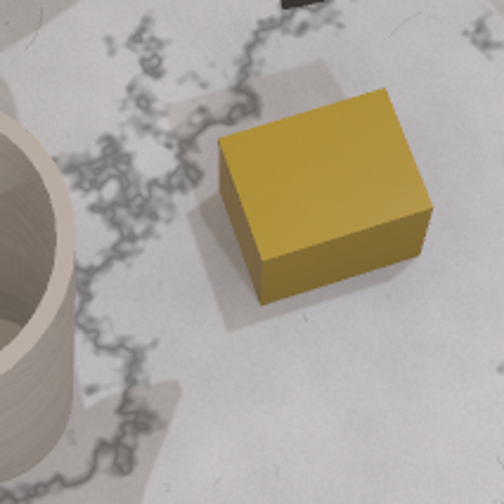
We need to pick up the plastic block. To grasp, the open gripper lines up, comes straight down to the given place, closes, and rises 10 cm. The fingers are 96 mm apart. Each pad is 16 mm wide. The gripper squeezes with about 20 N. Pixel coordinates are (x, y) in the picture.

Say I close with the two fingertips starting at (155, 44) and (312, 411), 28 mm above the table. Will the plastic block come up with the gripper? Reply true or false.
true
